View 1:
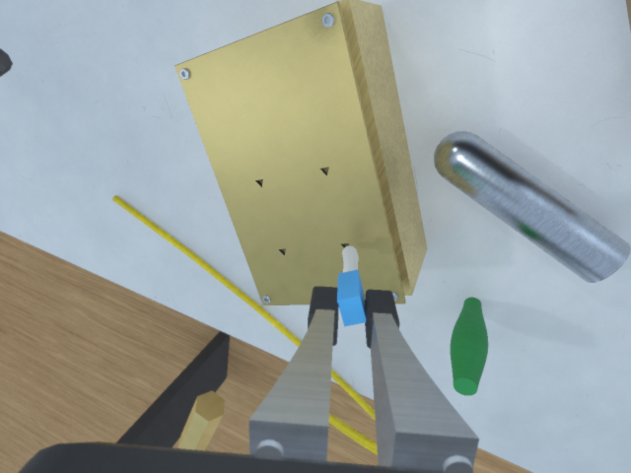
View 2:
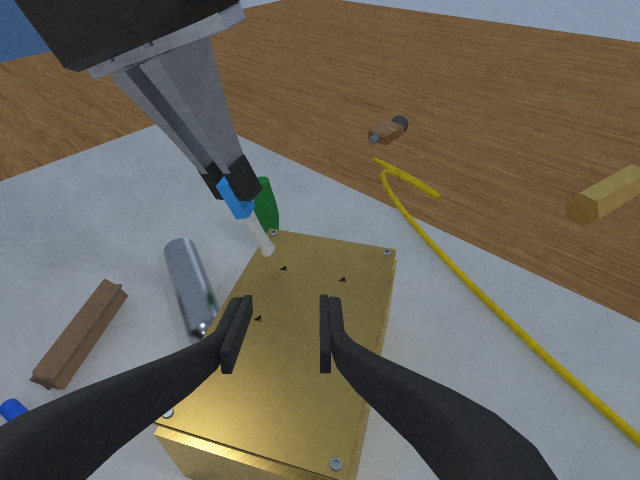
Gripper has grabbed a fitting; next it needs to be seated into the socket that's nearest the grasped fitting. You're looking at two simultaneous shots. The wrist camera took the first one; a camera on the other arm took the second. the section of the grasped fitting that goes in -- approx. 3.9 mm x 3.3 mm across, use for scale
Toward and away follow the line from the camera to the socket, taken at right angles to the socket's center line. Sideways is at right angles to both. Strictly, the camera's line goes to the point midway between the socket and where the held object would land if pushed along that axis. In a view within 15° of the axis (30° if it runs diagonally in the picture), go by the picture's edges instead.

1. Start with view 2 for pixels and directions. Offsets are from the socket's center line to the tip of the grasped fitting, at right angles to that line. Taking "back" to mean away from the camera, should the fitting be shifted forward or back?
forward
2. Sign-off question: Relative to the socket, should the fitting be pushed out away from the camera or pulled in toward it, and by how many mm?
In toward the camera, 1 mm
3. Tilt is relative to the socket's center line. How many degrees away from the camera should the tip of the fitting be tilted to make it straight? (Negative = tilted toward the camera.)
7°
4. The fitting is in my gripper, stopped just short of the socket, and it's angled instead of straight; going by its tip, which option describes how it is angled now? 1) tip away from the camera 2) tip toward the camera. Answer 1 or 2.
2
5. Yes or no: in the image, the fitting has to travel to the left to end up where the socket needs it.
No
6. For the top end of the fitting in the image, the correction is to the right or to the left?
right
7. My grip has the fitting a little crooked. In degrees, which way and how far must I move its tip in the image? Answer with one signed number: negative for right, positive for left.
19°
